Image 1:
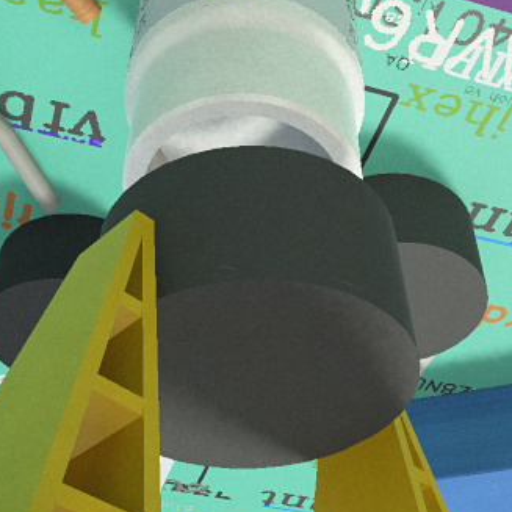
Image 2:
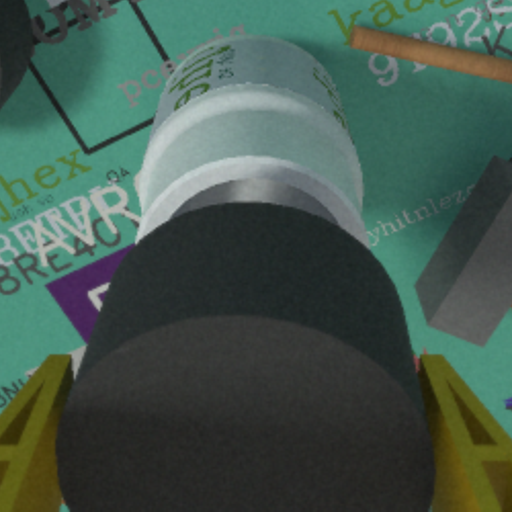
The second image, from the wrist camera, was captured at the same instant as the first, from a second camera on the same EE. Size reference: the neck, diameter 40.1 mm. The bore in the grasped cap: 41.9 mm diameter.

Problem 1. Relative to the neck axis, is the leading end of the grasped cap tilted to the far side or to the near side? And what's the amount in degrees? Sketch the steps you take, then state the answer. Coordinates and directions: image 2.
If it were straight, the grasped cap would be seen about 40° from end-on
It's seen about 40° from end-on
Its rear end leans 40 - 40 = 0°
Answer: 0°
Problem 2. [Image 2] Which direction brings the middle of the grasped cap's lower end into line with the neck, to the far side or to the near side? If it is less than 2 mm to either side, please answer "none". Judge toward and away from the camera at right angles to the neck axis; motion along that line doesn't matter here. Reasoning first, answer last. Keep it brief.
Image 2: leading end at (252, 334), neck at (252, 265)
Image 1: leading end at (247, 254), neck at (242, 193)
Let g be the gap along the axis, d the offset away from image 2's camera, and s the offset to the right in image 2
s ≈ -0.1 mm
In image 2 it looks 9.8 mm out along the axis: 0.58 g + 0.82 d = 9.8
In image 1 it looks 9.4 mm out along the axis: 0.68 g - 0.54 d - 0.5 s = 9.4
Solving: g = 14.9 mm, d = 1.4 mm
Answer: none
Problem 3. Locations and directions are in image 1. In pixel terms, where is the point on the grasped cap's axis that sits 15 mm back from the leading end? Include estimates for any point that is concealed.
(251, 332)
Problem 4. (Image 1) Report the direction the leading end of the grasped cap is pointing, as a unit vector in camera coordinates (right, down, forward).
[-0.04, -0.73, 0.68]
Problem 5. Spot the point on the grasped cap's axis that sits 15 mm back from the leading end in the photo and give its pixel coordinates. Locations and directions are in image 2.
(246, 414)
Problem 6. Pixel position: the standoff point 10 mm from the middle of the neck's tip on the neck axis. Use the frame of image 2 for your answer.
(252, 304)
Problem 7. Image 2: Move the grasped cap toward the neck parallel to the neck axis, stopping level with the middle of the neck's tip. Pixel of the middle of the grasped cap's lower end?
(251, 273)
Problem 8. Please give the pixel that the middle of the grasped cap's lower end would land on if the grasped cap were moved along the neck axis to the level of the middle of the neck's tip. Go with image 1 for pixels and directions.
(249, 189)
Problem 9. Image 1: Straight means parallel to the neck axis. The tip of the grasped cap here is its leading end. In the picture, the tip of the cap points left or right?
left
